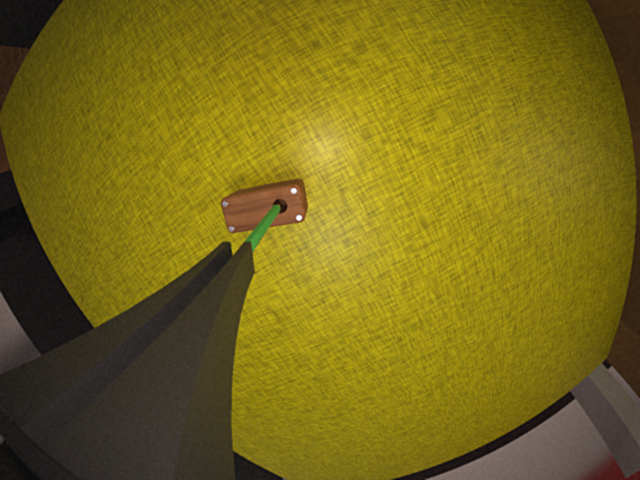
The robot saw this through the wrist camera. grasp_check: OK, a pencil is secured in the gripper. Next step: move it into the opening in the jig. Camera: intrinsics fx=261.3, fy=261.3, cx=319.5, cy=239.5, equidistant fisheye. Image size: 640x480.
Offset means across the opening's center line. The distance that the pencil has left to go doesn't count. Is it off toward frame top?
Yes

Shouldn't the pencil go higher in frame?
No
